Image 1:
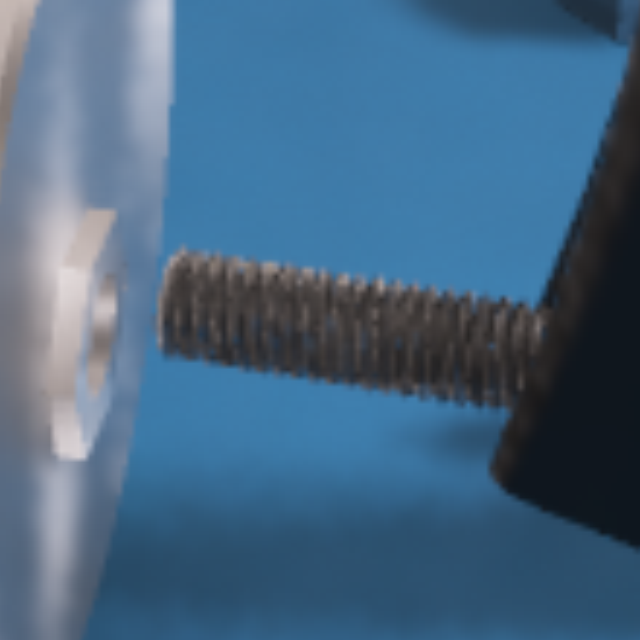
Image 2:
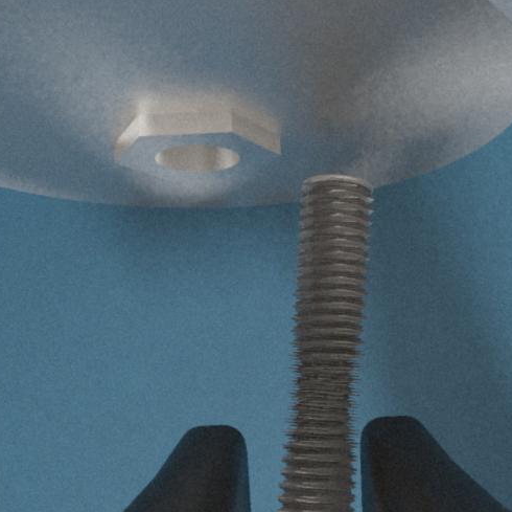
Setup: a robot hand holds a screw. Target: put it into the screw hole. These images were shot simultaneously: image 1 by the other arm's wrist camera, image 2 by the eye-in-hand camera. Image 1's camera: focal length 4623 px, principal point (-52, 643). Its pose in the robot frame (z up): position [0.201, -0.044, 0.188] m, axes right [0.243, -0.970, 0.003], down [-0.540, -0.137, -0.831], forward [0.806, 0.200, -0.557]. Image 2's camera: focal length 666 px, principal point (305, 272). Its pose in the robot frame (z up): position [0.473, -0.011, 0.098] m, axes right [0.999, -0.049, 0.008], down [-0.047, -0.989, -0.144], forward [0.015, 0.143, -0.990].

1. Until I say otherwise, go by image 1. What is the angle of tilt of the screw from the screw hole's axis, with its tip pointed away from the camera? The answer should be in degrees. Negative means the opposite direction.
7

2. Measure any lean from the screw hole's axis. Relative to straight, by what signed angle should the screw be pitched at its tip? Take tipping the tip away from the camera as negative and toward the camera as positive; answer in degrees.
+7°

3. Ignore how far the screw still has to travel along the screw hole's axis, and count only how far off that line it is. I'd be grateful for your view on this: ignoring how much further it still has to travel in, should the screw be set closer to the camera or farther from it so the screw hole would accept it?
closer
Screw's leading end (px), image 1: (172, 302)
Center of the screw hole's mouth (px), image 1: (101, 335)
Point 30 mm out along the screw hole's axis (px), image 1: (549, 392)
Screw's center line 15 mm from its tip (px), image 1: (379, 335)
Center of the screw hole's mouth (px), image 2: (197, 159)
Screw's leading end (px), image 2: (337, 185)
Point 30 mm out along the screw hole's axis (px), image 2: (206, 467)
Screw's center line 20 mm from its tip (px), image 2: (325, 372)
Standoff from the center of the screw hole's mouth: 2.0 mm
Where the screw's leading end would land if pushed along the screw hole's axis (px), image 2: (336, 167)
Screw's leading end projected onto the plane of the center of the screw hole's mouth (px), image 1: (144, 298)
